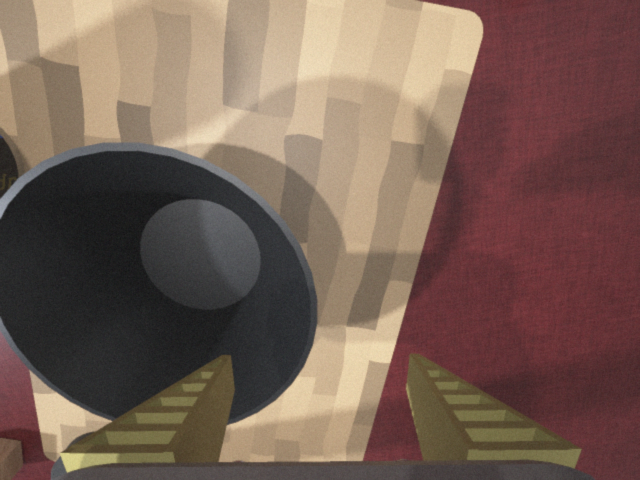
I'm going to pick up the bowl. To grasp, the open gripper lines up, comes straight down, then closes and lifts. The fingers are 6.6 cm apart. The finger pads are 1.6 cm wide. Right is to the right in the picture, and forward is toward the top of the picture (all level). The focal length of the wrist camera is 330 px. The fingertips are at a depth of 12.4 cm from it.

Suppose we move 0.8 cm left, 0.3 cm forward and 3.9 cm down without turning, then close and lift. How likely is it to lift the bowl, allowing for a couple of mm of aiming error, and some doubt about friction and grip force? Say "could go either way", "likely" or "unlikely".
unlikely

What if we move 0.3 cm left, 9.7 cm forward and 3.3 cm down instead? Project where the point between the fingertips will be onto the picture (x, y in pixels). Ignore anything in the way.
(311, 98)

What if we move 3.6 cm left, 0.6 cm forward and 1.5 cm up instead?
(211, 391)

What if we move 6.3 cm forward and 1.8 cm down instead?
(320, 196)

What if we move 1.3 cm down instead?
(320, 349)

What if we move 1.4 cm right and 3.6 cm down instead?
(349, 318)

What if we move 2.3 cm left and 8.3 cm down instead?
(281, 275)

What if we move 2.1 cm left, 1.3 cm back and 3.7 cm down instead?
(277, 340)

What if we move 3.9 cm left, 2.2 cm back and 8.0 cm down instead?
(256, 309)
